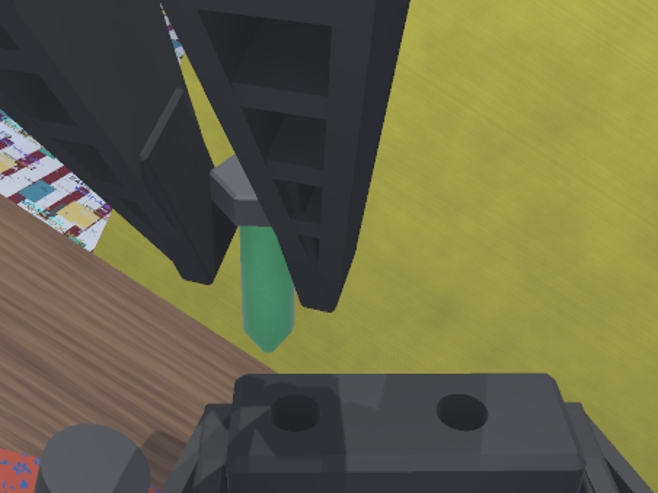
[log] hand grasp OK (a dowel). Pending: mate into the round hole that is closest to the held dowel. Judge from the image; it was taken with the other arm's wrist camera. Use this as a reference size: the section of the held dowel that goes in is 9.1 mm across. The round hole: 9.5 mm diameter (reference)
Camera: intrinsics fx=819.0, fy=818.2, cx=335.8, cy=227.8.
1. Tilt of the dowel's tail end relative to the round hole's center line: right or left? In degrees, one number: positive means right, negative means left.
+1
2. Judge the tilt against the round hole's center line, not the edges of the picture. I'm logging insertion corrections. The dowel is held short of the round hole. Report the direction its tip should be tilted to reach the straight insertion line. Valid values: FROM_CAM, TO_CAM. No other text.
TO_CAM
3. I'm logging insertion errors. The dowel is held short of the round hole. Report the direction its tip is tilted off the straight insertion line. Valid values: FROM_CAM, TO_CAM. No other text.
FROM_CAM
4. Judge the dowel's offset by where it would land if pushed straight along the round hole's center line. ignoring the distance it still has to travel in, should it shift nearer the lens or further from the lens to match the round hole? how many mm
nearer the lens, 5.9 mm
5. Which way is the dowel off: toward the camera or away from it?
Away from the camera, 5.9 mm.
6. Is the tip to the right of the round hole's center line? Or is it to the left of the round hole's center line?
Left
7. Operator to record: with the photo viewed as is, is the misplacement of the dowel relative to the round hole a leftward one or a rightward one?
Leftward
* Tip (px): (268, 347)
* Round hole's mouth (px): (295, 412)
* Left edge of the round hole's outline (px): (269, 413)
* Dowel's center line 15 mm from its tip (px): (268, 280)
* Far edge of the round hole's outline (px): (294, 394)
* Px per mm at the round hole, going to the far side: 4.0
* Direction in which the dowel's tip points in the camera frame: [-0.04, 0.84, 0.55]
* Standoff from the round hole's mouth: 10.2 mm
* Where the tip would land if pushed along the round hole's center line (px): (269, 390)
